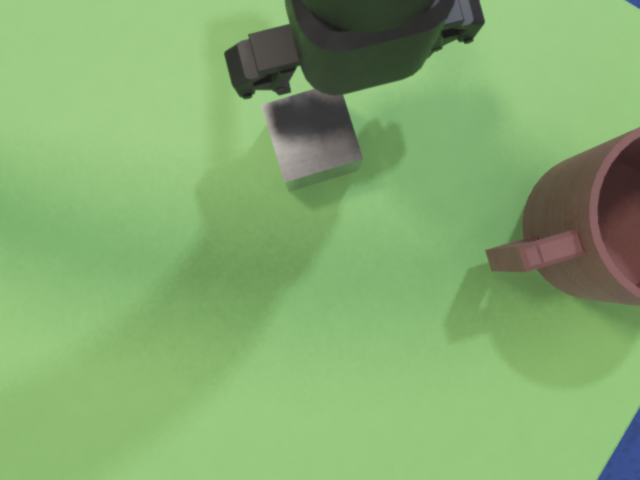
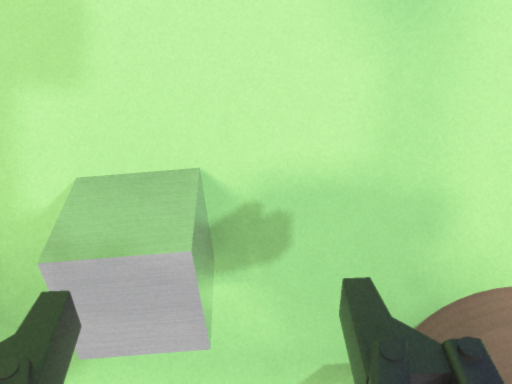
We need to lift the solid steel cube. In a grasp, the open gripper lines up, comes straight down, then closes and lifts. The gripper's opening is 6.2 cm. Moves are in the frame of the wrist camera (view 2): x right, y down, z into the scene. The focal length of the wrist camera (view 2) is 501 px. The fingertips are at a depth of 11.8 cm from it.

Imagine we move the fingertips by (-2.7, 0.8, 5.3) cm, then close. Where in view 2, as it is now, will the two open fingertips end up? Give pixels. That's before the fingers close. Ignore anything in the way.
(51, 295) and (233, 287)

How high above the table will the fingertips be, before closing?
2.1 cm

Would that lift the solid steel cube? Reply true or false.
true

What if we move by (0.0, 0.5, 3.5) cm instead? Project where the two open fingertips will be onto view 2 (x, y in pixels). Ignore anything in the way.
(117, 298) and (321, 289)

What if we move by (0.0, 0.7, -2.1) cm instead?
(36, 370) and (359, 355)

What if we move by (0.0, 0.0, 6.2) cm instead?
(138, 268) and (311, 261)

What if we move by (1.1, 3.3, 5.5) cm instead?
(165, 368) and (344, 359)

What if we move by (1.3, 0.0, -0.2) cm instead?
(127, 311) and (396, 299)

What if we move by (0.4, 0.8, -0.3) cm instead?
(87, 349) and (359, 336)
